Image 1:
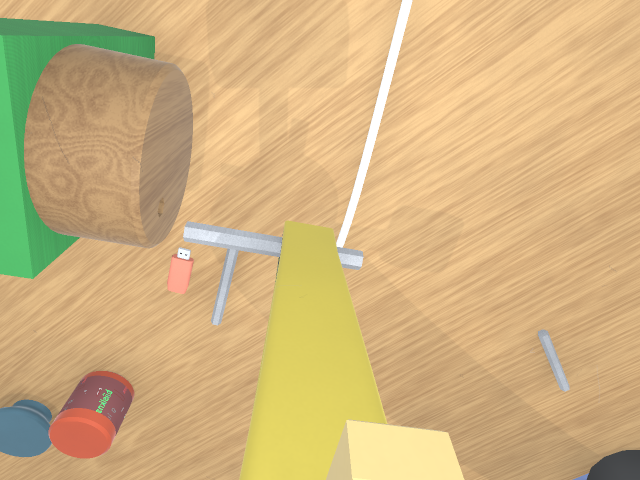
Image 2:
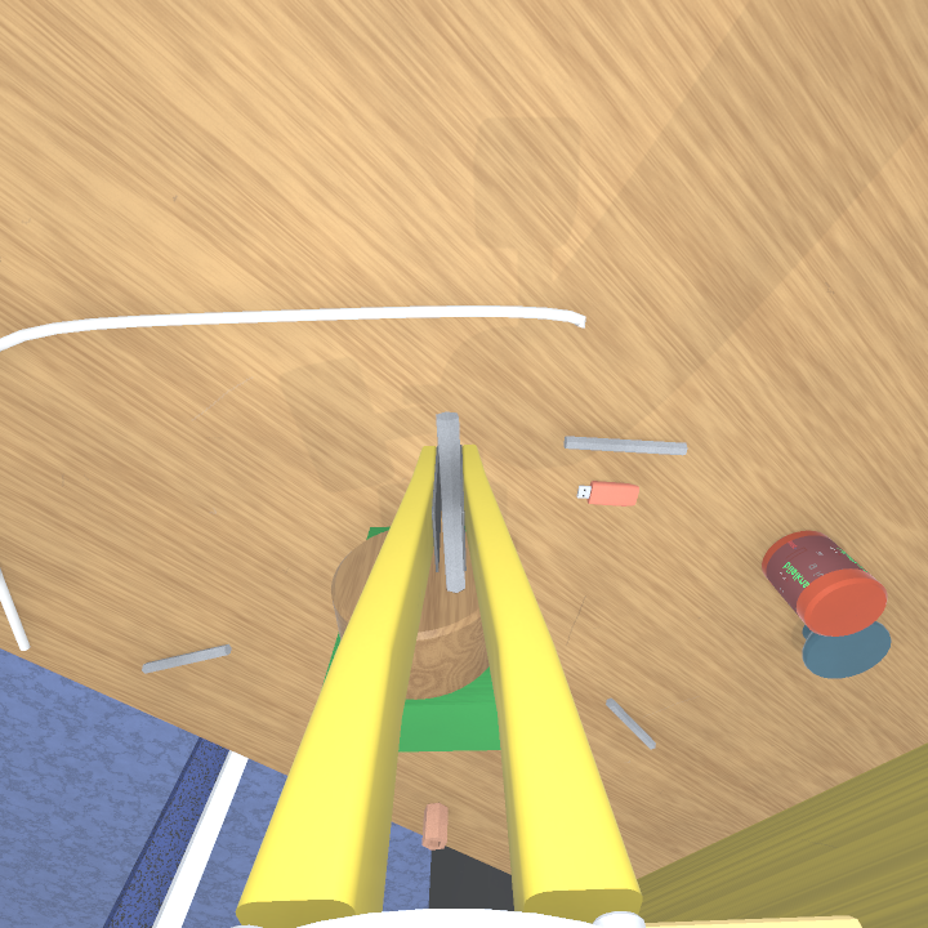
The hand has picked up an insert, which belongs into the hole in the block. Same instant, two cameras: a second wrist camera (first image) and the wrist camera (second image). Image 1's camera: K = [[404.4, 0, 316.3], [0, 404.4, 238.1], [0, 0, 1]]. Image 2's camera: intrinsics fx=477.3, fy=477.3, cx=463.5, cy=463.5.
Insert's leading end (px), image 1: (185, 231)
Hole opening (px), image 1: (161, 207)
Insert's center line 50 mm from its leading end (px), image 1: (316, 253)
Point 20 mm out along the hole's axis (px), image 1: (210, 216)
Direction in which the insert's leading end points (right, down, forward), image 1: [-0.98, -0.17, -0.11]
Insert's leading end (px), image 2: (455, 585)
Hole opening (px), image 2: (455, 586)
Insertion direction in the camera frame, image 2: [0.03, 0.89, 0.46]
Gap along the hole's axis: 14.1 mm
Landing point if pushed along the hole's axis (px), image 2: (457, 613)
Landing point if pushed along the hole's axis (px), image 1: (147, 224)

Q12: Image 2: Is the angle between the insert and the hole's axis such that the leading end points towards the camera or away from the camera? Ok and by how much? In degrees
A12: 0 degrees

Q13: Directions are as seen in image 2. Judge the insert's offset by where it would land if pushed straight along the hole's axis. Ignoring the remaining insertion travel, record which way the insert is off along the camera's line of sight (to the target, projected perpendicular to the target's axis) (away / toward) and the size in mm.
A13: Toward, 15.4 mm

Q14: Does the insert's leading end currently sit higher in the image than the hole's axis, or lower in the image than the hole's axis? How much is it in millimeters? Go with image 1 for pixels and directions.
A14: Lower, 7.5 mm

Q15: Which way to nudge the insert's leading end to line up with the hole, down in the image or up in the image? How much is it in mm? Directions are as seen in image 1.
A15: Up, 7.5 mm
